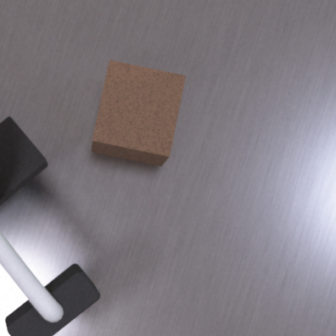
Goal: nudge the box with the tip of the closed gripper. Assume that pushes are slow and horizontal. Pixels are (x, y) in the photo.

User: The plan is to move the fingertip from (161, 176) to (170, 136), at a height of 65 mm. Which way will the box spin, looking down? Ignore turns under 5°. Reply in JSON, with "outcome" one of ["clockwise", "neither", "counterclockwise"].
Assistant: {"outcome": "counterclockwise"}
